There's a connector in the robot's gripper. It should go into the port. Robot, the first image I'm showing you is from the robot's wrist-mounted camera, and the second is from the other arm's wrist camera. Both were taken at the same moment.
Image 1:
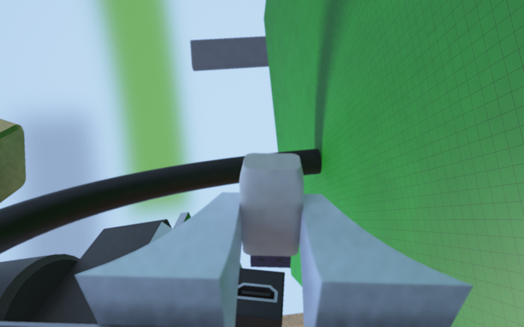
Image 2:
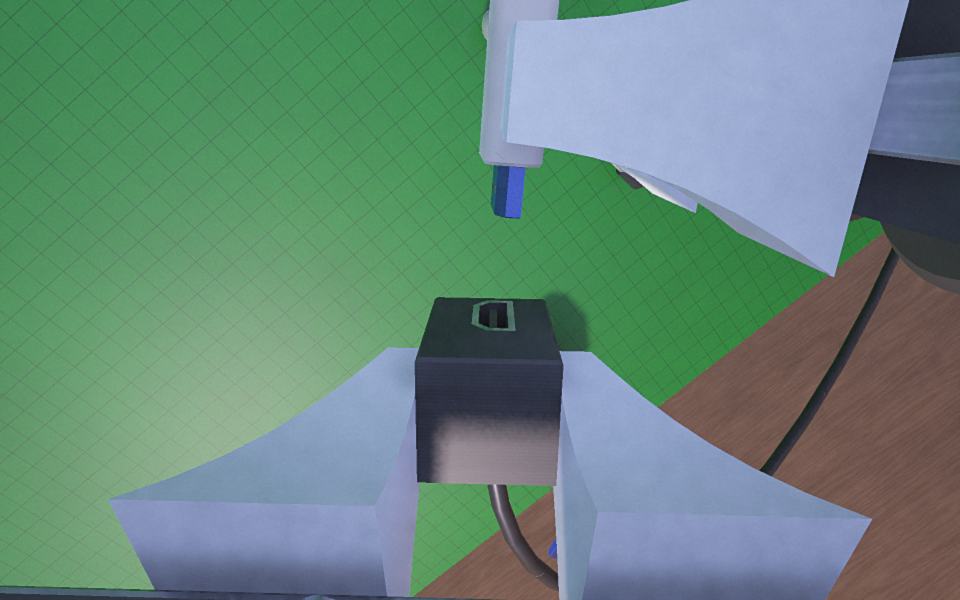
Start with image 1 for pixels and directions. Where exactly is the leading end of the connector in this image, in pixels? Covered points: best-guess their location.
(270,262)
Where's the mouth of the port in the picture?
(255,292)
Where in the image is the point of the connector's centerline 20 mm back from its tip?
(271,221)
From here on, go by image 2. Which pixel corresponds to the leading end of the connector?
(504,211)
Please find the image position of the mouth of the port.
(493,314)
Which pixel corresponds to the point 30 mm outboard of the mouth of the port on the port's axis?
(496,147)
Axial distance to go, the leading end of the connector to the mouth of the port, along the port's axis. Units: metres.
0.0183 m
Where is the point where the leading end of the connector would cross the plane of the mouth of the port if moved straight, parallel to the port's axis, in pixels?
(501,306)
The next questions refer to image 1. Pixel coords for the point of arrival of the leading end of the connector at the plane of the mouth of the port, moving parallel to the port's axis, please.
(268,296)
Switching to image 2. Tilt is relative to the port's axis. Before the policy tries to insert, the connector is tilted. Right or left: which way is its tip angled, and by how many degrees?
Left, 3 degrees
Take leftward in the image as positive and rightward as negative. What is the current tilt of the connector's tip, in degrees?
3°
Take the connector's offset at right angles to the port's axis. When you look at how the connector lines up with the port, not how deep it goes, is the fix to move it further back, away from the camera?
No
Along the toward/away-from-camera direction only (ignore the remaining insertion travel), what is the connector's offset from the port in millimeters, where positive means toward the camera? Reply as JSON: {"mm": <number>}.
{"mm": -5.3}
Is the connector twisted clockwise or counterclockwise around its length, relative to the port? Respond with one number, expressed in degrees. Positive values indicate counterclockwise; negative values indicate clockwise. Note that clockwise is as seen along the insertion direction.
4
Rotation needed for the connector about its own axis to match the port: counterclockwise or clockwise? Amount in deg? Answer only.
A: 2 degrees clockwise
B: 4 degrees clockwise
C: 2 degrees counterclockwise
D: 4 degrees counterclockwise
B
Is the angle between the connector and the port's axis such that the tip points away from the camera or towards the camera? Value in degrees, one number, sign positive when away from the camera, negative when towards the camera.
1
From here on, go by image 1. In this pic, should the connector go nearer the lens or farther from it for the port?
Farther
